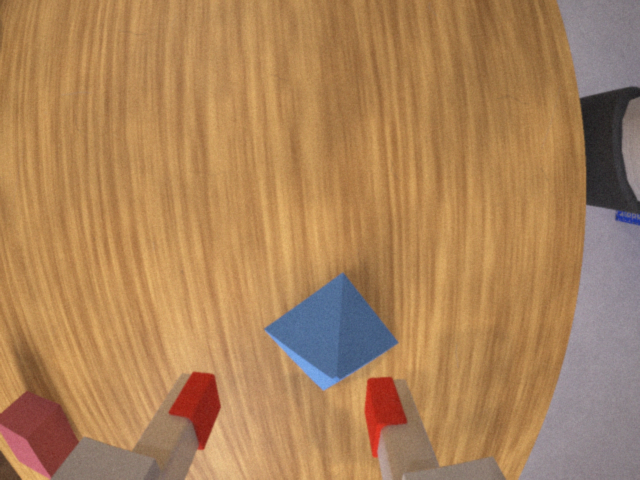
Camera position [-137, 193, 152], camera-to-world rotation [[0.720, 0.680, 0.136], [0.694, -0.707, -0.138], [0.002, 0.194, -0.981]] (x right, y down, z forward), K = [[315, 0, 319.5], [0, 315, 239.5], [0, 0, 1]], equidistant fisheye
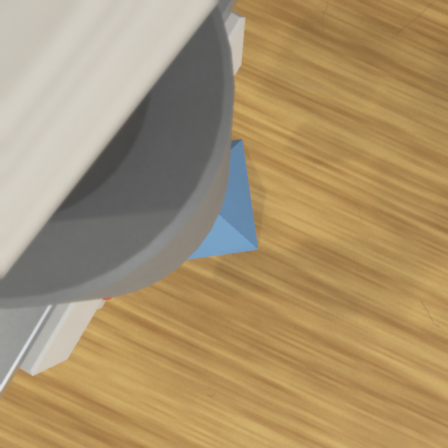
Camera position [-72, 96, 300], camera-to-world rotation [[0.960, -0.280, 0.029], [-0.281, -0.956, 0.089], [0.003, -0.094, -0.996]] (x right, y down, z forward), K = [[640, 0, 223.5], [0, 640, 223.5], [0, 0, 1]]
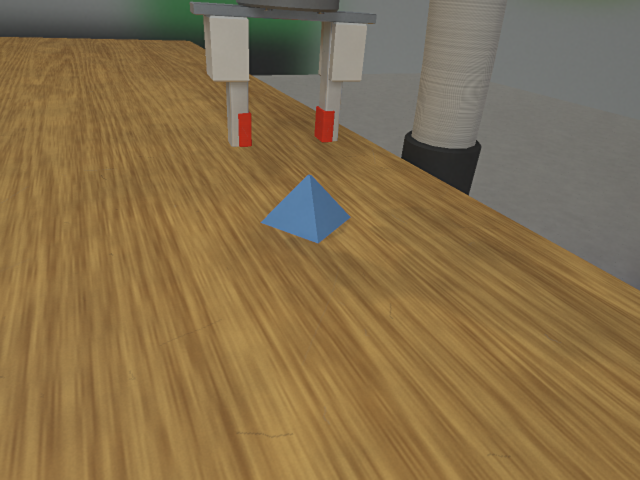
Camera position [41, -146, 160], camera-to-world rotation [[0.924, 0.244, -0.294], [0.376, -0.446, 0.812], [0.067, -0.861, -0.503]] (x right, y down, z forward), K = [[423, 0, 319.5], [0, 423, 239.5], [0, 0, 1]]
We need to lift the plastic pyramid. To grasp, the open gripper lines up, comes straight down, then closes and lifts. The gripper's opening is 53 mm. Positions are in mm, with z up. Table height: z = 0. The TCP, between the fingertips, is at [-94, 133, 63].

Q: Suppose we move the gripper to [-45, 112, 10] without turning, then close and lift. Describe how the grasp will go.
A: The fingers miss it, and close on air.

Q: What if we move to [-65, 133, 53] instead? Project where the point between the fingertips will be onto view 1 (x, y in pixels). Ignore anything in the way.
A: [344, 417]

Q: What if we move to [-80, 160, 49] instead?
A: [369, 351]

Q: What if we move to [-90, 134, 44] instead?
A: [304, 369]

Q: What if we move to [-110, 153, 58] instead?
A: [294, 325]

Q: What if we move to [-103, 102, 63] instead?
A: [220, 420]

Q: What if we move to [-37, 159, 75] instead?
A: [449, 445]

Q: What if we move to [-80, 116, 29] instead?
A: [293, 385]

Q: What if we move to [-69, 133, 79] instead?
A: [341, 459]
